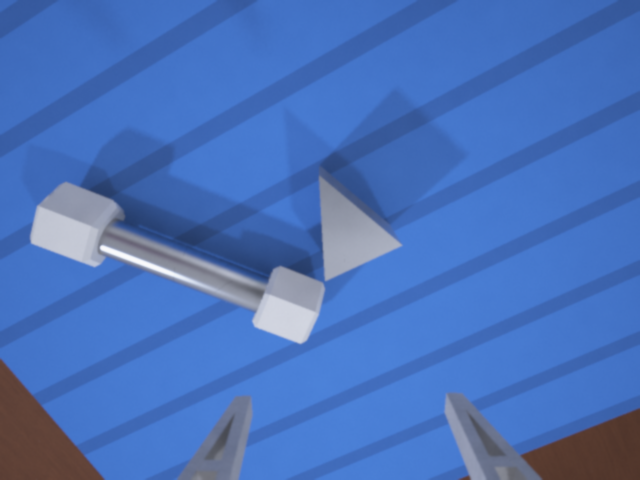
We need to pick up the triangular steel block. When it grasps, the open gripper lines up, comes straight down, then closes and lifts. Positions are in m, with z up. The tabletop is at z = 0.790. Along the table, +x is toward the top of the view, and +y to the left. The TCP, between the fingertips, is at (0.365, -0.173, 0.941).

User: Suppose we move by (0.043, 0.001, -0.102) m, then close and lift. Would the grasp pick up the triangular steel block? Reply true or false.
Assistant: false

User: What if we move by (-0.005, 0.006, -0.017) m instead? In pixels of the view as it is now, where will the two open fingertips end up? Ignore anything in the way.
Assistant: (243, 384) and (413, 381)

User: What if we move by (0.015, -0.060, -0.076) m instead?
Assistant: (400, 273) and (527, 271)

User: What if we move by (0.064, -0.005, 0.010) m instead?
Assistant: (253, 216) and (499, 211)
